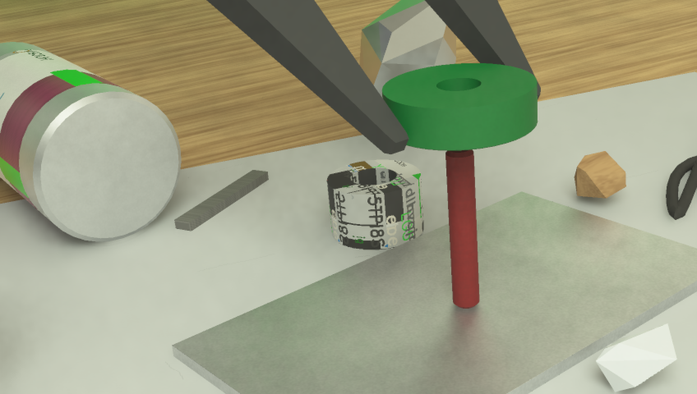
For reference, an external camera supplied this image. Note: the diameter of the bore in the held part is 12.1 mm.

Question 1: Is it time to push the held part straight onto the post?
Yes. It's lined up and straight, so guide it straight on.

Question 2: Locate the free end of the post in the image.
(459, 149)

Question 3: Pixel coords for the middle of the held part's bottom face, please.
(460, 124)

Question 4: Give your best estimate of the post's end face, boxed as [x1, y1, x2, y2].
[449, 145, 469, 152]

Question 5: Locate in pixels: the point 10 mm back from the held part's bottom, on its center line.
(459, 89)

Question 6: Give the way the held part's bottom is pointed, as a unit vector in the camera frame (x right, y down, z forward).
[0.09, 0.92, 0.38]

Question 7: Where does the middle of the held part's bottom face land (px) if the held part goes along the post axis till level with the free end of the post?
(461, 150)

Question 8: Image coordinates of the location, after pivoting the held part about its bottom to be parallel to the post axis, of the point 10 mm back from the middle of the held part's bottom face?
(459, 89)
